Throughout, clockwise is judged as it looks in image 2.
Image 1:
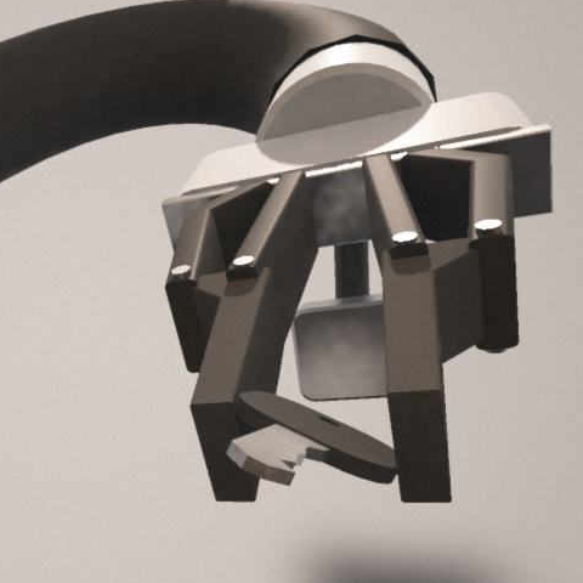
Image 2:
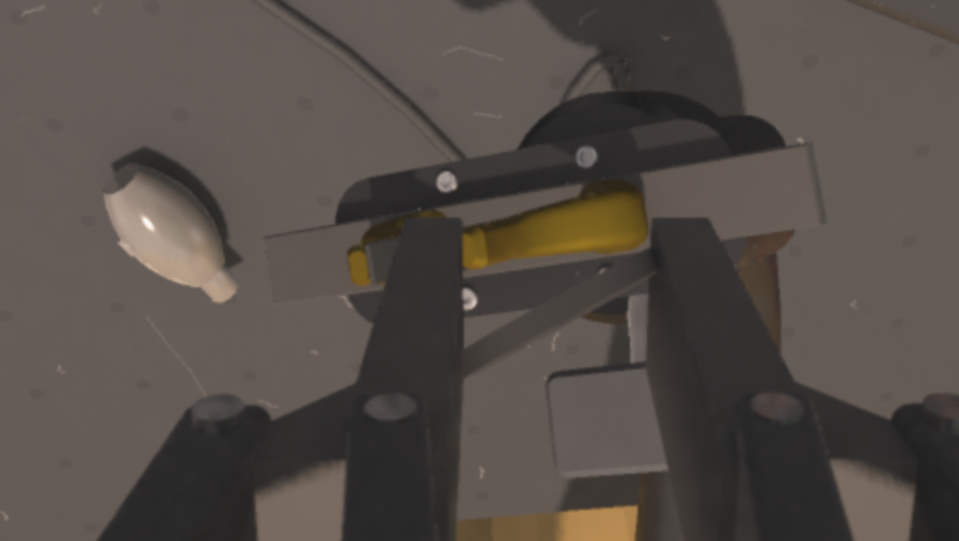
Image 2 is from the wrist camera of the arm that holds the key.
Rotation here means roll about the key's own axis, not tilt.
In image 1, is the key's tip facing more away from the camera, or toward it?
Toward
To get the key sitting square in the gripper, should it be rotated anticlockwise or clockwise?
Clockwise
